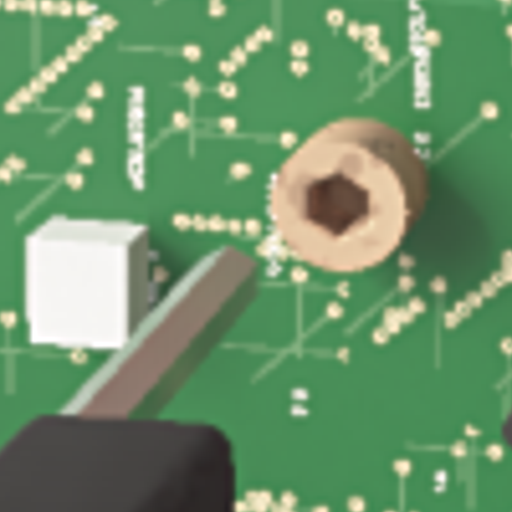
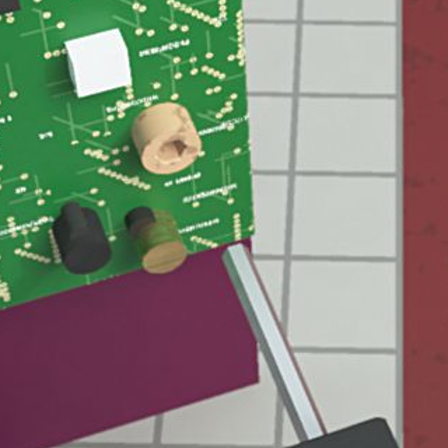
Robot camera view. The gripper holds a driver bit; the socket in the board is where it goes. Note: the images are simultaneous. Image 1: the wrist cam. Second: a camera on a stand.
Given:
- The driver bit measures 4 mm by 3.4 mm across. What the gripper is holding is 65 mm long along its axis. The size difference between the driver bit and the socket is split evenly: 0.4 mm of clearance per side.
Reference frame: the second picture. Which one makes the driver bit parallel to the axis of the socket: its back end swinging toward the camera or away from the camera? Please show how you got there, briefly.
Leading end at [234, 251]
30 mm back along its center line: [307, 422]
If it were straight, that would be at [307, 418]
The difference has a component of 4.5 px away from the camera
At about 3.88 px/mm, that's 4.5 / 3.88 = 1.2 mm
Its back end leans asin(1.2 / 30) = 2° that way, so its leading end points toward the camera
So: Toward

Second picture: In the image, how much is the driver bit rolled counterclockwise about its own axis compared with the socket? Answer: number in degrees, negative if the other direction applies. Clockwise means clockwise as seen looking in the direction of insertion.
2
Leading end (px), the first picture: [231, 275]
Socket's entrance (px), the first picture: [338, 207]
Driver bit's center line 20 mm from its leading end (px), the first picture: [119, 403]
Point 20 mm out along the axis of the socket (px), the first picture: [241, 309]
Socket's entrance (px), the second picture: [171, 152]
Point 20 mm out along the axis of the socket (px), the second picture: [213, 250]
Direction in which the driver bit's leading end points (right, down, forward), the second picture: [-0.36, -0.75, 0.56]
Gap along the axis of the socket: 21.3 mm
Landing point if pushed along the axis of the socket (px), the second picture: [188, 146]
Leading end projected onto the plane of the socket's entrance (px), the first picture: [336, 169]

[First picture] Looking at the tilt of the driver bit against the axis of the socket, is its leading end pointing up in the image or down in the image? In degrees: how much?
0 degrees

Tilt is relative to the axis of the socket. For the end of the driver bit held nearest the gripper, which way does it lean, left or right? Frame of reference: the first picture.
right

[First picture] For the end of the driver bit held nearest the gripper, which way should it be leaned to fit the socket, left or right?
left
